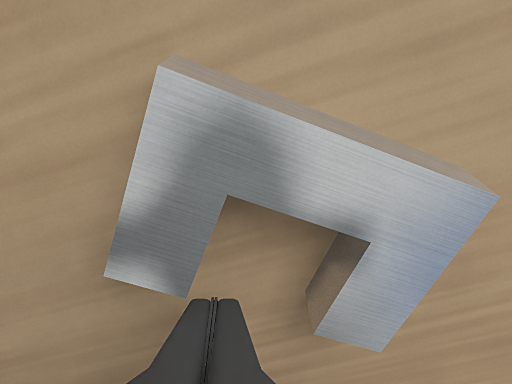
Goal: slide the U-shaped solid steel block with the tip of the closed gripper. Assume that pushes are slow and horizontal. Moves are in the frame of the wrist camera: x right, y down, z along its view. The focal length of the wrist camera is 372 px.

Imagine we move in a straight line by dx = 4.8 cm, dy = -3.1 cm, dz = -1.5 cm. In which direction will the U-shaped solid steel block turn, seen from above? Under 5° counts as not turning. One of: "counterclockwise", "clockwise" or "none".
counterclockwise
